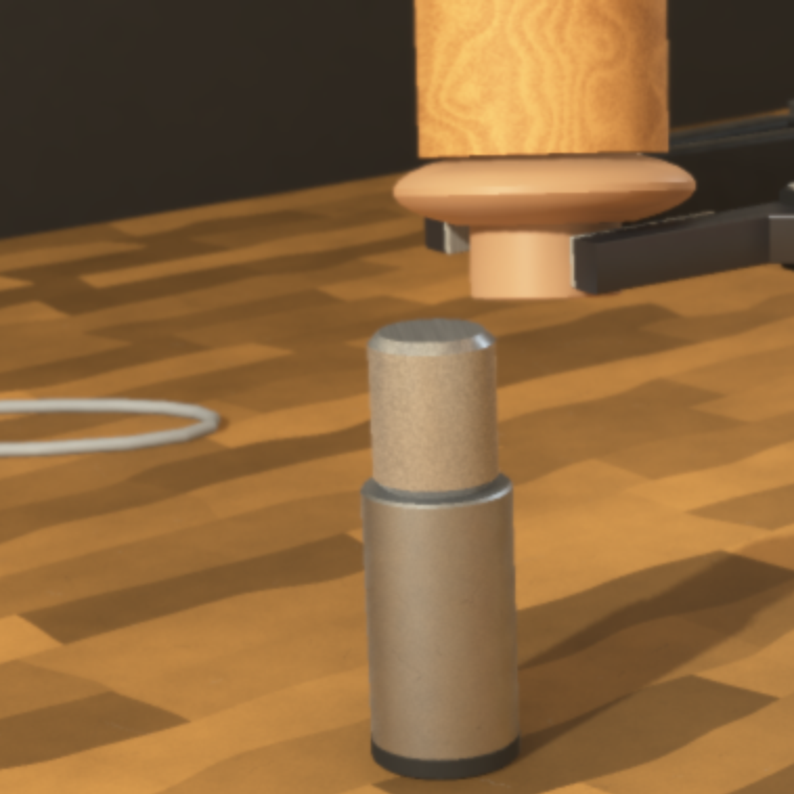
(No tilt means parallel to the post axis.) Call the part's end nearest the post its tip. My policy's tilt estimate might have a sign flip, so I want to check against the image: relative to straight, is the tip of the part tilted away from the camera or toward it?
The tip is tilted toward the camera.
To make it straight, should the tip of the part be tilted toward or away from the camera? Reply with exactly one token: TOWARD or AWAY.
AWAY
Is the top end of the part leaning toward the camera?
No
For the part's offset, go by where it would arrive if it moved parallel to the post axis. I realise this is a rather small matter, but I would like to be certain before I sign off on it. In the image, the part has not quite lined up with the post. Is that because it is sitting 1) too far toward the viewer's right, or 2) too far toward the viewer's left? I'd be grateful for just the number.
1
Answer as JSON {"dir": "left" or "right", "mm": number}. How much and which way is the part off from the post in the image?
{"dir": "right", "mm": 21.7}
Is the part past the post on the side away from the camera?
Yes
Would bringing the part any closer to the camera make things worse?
No
